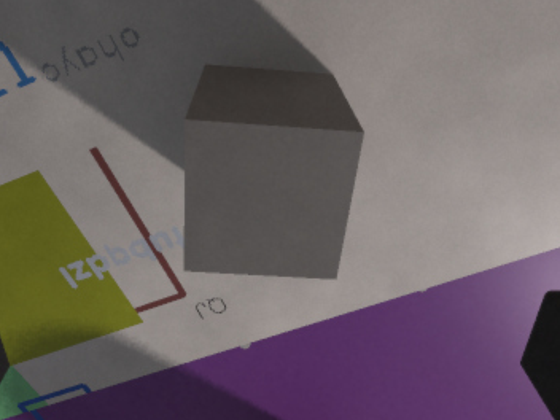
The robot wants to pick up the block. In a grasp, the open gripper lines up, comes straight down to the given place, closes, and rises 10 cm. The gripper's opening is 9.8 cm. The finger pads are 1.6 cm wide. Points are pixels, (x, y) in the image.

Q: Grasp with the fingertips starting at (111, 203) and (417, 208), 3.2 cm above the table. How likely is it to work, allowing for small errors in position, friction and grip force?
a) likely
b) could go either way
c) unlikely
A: a
